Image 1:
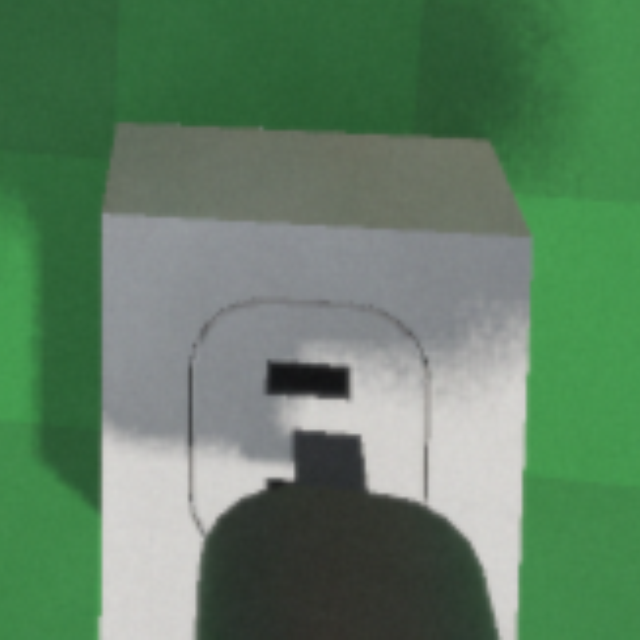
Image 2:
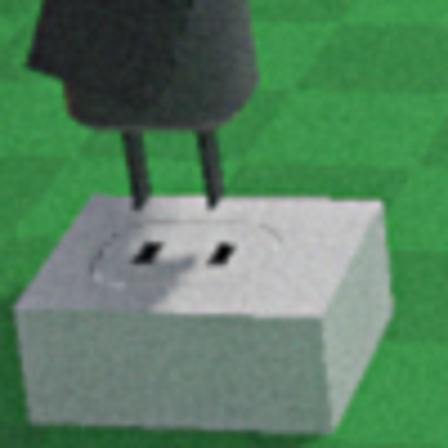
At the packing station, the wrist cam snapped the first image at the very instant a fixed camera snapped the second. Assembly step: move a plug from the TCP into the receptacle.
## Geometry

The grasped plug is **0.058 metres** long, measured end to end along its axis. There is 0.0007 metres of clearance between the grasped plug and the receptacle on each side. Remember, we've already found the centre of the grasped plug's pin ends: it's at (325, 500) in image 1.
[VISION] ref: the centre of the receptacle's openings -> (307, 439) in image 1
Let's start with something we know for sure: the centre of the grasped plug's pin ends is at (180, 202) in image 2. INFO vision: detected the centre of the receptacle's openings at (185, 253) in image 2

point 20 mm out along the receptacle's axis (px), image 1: (323, 596)
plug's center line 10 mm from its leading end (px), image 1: (331, 580)
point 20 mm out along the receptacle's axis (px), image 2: (171, 142)
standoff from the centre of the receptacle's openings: 8.7 mm
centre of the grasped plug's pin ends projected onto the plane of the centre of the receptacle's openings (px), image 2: (185, 250)
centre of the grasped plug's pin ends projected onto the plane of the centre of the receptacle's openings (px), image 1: (318, 438)

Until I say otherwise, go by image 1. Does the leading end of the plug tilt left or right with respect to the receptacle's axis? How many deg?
right, 1 degree

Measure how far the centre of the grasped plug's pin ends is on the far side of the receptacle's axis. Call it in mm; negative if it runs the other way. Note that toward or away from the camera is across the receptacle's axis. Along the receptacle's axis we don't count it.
-0.1

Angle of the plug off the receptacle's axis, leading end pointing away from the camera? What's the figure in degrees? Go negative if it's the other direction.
2

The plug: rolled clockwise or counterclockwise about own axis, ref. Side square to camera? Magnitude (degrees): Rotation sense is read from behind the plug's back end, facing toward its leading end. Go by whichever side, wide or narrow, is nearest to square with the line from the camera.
clockwise, 5 degrees

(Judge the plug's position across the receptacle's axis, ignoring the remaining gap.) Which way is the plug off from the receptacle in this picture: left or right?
right

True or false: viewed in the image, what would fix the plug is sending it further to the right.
False
